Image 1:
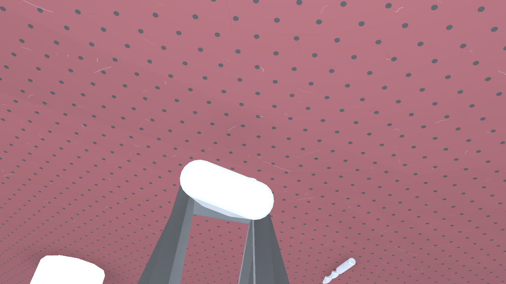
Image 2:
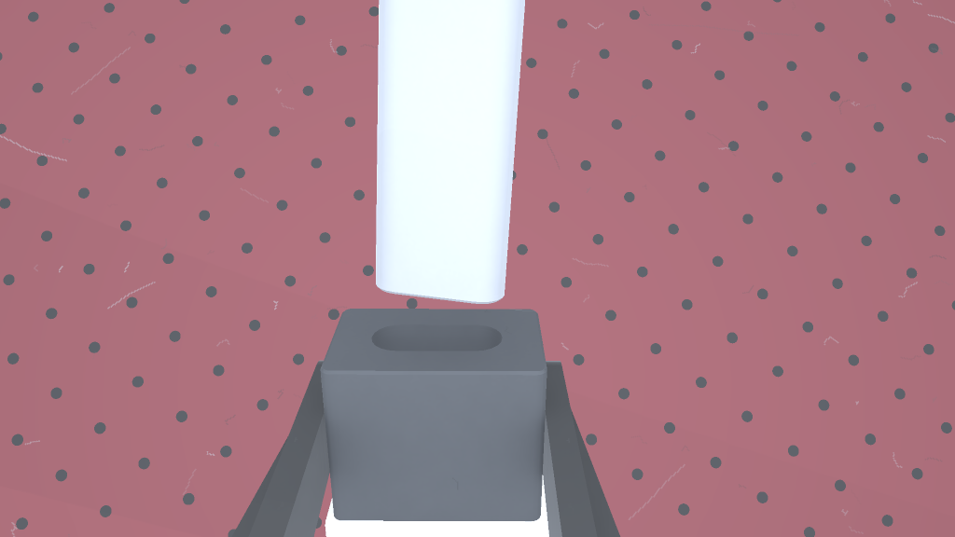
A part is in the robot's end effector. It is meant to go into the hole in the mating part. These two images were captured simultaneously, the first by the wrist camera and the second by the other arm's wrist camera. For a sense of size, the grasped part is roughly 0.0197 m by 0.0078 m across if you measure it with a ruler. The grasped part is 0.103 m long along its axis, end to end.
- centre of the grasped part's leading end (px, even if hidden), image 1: [219, 203]
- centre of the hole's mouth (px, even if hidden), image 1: [220, 196]
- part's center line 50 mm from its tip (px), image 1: [221, 199]
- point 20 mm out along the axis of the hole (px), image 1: [217, 197]
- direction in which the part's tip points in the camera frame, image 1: [-0.10, 0.18, 0.98]
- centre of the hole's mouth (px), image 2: [437, 337]
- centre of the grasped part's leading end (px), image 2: [439, 291]
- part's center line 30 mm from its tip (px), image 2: [447, 87]
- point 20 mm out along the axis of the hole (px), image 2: [434, 218]
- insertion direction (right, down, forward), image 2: [0.00, 0.92, 0.39]
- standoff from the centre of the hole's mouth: 9.5 mm
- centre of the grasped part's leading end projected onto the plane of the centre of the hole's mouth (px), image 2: [440, 346]
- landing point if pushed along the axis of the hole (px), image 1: [220, 202]
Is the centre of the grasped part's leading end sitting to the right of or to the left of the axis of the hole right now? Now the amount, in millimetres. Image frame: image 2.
right, 0.5 mm
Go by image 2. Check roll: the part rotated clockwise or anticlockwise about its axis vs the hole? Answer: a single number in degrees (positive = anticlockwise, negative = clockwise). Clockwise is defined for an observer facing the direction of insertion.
-11
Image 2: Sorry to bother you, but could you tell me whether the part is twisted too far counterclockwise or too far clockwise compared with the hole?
Clockwise
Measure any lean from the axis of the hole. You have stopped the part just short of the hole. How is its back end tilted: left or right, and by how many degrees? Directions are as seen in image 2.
Right, 3°
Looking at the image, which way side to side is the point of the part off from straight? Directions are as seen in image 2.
Left
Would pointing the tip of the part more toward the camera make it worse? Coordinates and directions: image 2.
Yes
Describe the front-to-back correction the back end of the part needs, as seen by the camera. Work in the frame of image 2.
Leaning toward the camera
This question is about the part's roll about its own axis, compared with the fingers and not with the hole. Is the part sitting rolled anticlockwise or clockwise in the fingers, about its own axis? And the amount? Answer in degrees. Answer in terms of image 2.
clockwise, 20°
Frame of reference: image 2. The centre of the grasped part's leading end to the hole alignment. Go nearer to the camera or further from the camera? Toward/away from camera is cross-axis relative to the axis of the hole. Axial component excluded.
further
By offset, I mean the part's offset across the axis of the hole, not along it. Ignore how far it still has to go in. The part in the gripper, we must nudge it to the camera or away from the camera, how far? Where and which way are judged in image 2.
Away from the camera, 3.0 mm.
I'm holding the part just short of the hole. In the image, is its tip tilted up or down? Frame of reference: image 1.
Down
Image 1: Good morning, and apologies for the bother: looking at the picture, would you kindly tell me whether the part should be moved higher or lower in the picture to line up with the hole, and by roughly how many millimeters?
Higher, by 3.1 mm
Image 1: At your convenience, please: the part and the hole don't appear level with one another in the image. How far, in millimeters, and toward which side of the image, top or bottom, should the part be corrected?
Toward the top, 3.1 mm
